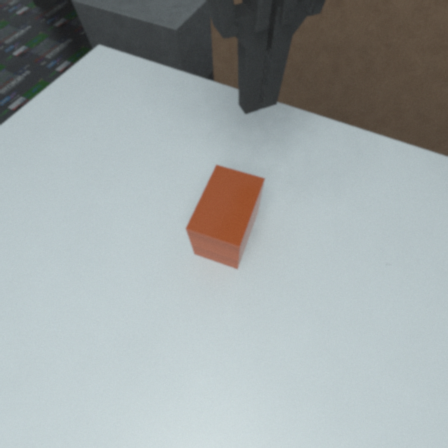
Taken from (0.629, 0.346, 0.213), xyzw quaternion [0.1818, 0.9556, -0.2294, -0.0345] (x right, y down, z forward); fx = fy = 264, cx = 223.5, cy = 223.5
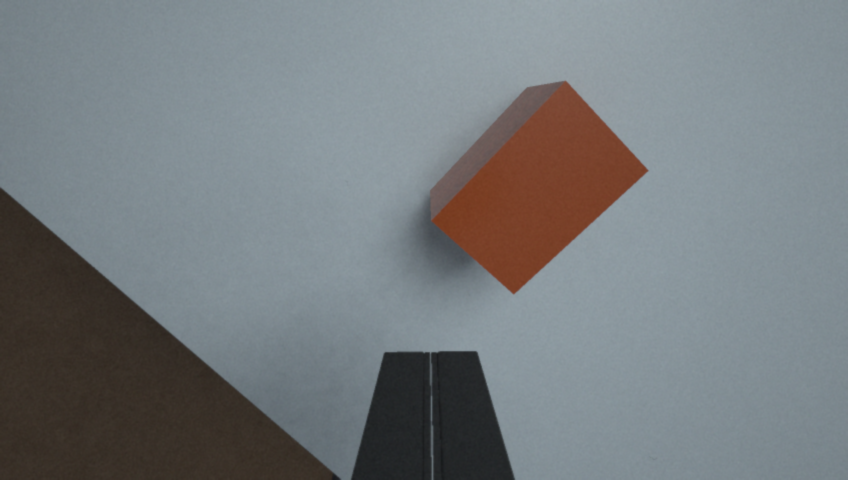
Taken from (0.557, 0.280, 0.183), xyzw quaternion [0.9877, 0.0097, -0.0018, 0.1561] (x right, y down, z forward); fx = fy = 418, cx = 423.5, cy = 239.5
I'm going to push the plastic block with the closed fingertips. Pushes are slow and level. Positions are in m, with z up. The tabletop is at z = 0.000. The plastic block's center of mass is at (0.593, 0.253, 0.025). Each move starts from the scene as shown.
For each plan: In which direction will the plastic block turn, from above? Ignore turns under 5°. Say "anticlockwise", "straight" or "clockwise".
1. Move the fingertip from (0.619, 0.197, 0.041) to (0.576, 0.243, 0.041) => clockwise
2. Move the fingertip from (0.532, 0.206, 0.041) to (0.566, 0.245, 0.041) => clockwise
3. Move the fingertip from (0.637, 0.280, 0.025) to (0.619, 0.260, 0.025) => clockwise
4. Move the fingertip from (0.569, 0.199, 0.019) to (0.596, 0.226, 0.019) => anticlockwise
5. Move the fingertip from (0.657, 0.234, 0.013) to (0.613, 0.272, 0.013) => anticlockwise
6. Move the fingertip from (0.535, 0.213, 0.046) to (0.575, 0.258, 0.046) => clockwise
